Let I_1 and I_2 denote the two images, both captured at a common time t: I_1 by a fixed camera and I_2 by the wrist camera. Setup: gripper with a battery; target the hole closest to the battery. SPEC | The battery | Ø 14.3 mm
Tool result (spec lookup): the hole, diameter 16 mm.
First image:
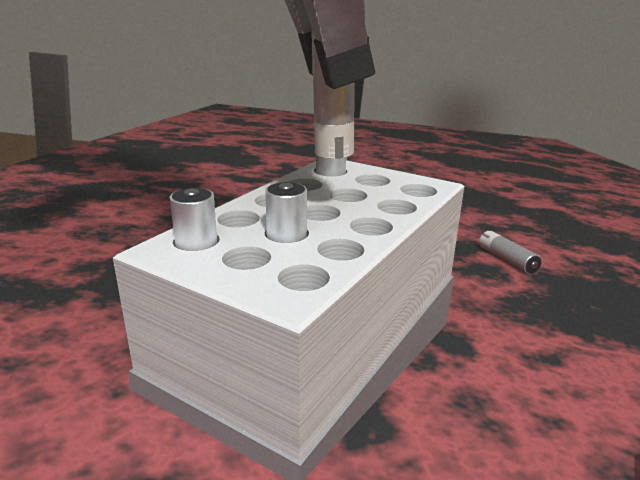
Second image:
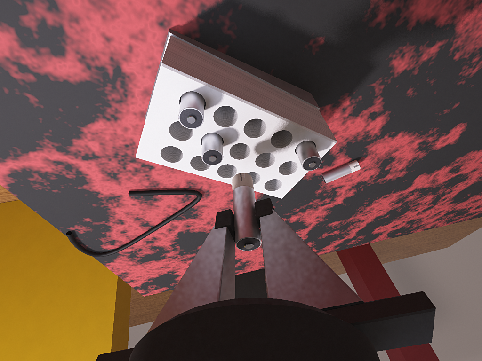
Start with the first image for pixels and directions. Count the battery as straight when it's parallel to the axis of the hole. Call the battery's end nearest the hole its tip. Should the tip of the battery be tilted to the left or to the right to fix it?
The tip should be tilted to the left.
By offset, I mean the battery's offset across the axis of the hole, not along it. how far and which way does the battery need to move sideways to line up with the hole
4.8 mm left
